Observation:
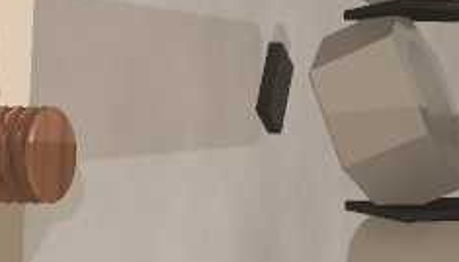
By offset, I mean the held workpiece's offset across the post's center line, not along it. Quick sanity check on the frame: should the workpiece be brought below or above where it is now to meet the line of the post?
Below
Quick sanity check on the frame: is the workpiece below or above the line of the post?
Above
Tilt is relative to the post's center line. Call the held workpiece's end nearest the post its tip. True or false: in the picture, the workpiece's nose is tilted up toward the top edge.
False
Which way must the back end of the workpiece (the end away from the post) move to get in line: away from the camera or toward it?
Away from the camera
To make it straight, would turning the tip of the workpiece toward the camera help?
Yes
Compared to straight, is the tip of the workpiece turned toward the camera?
No
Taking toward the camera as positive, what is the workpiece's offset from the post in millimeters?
-2.7 mm
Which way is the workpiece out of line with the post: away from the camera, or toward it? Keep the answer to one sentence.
It is out of line away from the camera.
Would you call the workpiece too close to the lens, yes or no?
No
